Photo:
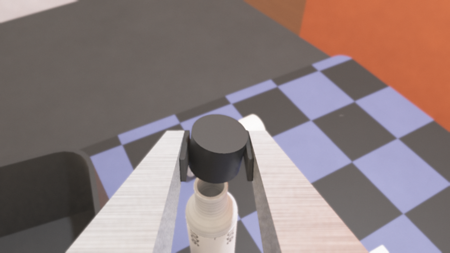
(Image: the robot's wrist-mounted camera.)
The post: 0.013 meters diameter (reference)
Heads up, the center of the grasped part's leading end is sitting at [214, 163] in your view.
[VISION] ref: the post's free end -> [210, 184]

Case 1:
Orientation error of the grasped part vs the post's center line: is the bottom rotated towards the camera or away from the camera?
towards
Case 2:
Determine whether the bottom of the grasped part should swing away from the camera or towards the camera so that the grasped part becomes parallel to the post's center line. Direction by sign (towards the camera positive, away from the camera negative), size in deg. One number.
-5.3
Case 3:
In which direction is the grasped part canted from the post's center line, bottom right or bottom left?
left
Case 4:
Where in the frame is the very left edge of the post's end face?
[193, 185]
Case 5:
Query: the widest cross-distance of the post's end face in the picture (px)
34 px
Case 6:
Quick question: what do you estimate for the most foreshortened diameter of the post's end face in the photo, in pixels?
29 px
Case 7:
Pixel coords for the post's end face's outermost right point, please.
[227, 184]
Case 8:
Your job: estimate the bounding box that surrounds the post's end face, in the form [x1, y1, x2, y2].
[193, 170, 227, 199]
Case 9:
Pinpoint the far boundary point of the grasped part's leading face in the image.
[213, 144]
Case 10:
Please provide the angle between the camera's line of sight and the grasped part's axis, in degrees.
42.2 deg
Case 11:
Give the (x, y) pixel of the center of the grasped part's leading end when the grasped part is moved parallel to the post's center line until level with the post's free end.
[214, 184]
